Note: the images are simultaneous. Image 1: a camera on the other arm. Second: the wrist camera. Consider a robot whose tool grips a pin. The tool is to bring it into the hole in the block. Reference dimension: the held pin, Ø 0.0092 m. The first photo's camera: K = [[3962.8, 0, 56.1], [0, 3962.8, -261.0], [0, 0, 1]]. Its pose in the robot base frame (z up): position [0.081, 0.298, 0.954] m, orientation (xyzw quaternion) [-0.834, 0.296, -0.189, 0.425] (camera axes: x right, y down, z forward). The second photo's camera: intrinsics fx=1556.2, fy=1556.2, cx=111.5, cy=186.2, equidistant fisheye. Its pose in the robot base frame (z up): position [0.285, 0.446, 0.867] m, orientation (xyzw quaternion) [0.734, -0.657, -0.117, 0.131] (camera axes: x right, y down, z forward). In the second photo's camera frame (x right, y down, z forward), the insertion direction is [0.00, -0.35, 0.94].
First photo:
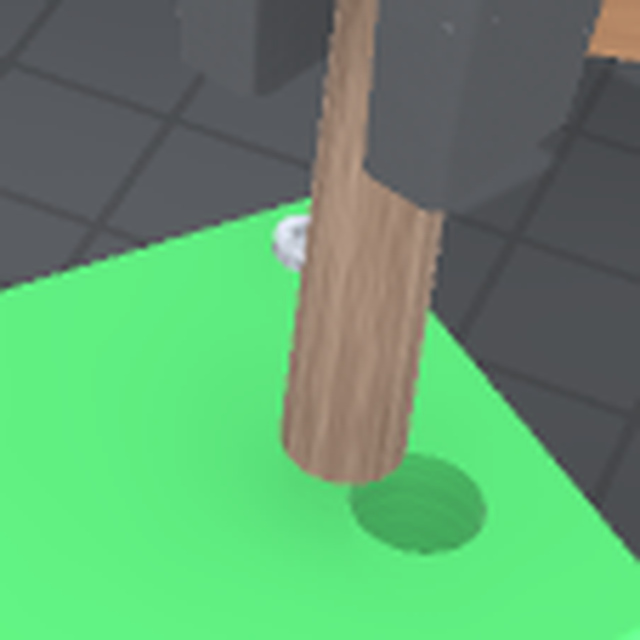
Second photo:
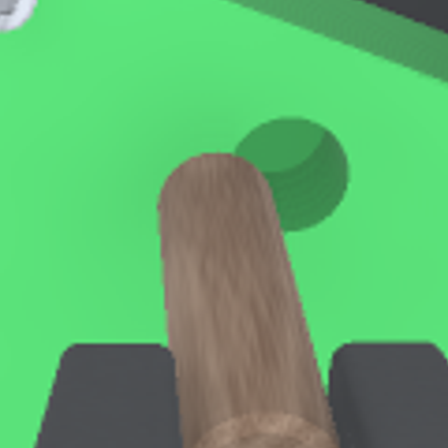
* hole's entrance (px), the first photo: [417, 503]
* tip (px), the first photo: [341, 446]
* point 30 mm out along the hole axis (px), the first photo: [469, 188]
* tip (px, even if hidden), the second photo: [214, 203]
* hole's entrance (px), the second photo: [288, 175]
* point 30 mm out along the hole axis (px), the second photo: [338, 335]
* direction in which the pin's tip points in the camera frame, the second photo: [0.00, -0.35, 0.94]
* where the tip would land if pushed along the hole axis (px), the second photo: [213, 193]
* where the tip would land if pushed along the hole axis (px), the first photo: [338, 469]
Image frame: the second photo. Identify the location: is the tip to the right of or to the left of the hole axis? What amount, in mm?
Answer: 6.3 mm left
